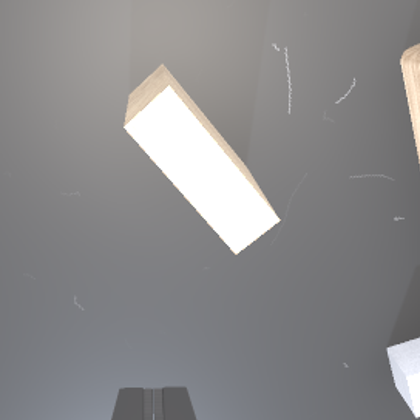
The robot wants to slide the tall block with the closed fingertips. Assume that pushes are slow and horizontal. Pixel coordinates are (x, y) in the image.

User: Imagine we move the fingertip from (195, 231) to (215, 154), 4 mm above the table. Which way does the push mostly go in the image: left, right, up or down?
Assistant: up

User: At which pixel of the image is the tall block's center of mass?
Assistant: (195, 150)

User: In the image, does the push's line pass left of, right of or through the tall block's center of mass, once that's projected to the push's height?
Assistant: Right of it

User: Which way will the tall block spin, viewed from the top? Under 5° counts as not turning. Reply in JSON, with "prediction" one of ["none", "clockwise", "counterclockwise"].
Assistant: {"prediction": "counterclockwise"}
